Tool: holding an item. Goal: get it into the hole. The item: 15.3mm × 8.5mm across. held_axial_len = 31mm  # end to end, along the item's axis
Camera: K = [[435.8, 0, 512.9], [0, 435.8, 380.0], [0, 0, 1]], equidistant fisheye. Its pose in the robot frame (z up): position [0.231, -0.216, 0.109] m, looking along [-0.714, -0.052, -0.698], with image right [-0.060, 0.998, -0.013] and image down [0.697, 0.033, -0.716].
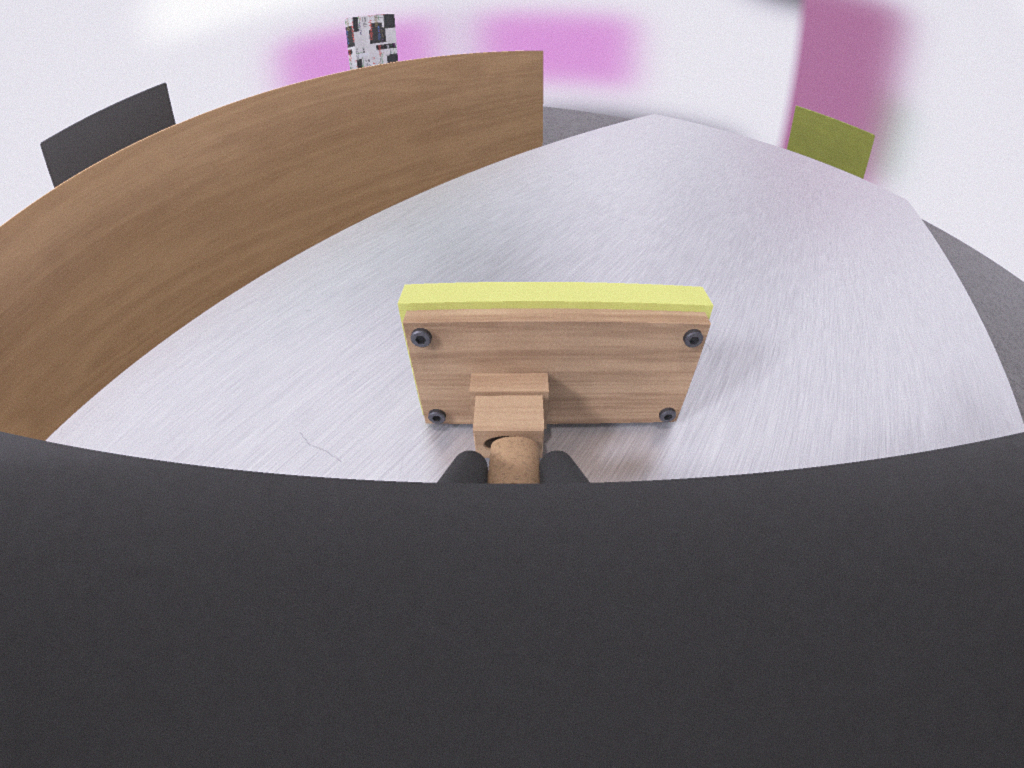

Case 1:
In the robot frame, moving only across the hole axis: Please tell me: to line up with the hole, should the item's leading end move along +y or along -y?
-y
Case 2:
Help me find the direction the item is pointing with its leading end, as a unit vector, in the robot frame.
[-0.96, -0.04, -0.29]
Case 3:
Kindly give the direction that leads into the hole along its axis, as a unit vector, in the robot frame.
[-1.00, -0.05, 0.00]
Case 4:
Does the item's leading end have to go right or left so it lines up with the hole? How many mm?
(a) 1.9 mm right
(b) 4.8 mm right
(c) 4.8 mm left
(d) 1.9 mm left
d
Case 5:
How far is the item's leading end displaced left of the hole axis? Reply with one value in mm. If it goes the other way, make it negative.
-1.9
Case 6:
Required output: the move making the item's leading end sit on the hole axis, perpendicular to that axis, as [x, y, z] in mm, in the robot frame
[0.1, -1.9, -0.6]
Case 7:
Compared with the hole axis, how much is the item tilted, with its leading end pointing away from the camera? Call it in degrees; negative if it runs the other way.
17
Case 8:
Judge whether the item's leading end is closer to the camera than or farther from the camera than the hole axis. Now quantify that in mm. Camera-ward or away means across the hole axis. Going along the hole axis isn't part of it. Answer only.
0.7 mm closer
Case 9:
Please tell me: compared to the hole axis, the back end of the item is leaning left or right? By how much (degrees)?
1° left
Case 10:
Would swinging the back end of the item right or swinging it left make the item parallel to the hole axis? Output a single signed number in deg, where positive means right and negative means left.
1
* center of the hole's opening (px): [508, 445]
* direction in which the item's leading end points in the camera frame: [0.02, -0.46, 0.89]
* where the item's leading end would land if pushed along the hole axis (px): [514, 443]
